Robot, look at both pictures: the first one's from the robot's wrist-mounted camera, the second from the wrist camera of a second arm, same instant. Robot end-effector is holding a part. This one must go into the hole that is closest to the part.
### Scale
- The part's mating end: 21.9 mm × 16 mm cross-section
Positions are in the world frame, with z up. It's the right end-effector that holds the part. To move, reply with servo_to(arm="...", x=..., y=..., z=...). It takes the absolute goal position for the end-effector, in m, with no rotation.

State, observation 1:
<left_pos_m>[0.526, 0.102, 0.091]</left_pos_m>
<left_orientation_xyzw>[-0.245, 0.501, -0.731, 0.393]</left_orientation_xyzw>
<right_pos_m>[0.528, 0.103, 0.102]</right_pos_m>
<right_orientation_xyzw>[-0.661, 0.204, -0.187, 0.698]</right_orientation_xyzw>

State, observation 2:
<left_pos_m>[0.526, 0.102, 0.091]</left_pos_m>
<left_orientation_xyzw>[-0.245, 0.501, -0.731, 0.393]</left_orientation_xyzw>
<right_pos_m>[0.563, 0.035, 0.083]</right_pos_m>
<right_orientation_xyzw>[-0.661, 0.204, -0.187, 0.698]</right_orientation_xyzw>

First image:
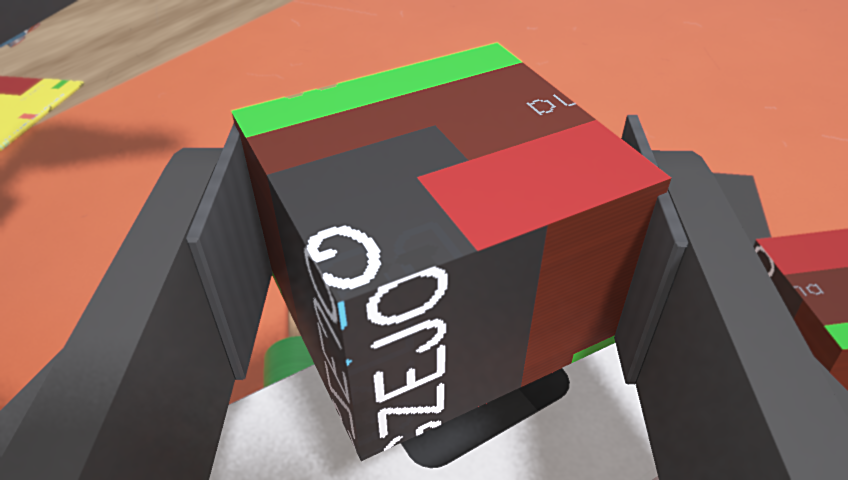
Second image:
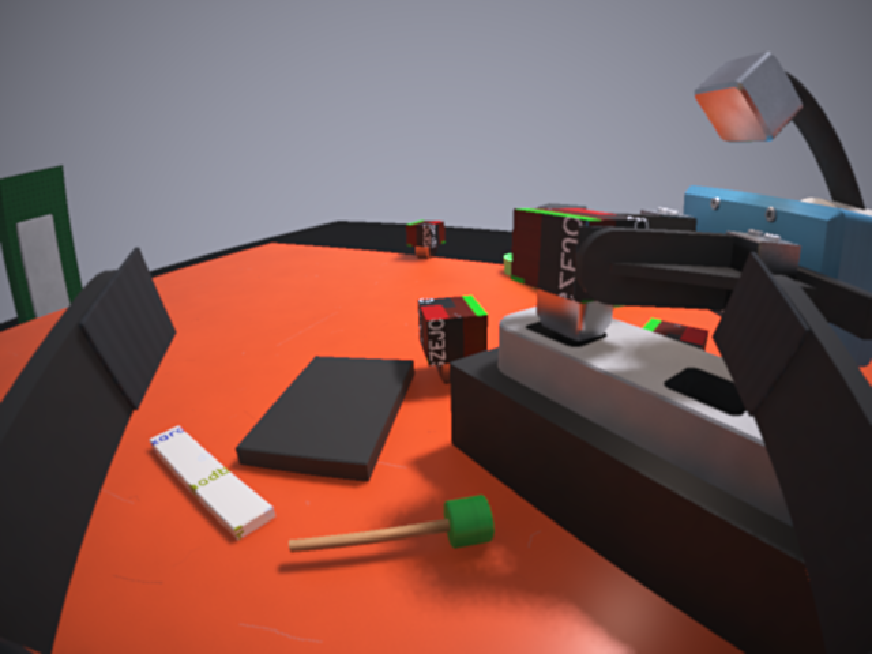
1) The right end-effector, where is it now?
[0.563, 0.035, 0.083]
